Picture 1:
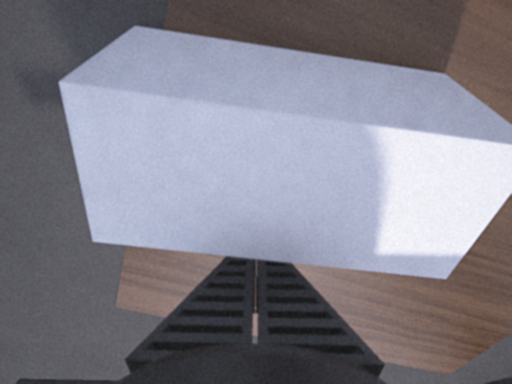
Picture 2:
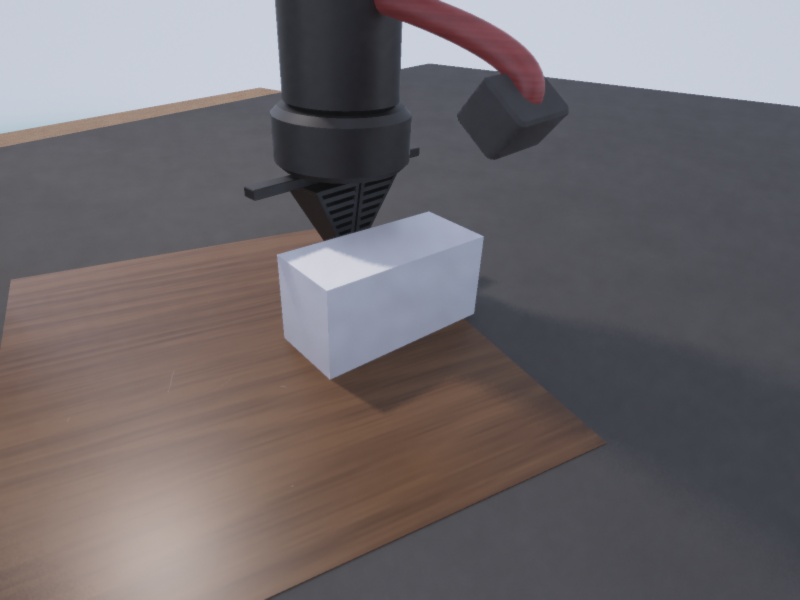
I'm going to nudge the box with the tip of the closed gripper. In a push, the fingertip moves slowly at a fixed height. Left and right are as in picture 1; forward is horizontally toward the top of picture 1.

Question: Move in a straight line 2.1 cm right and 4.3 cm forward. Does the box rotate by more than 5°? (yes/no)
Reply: yes

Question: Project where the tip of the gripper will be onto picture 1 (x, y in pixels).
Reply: [317, 164]

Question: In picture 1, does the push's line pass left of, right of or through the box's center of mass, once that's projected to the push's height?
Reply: Right of it
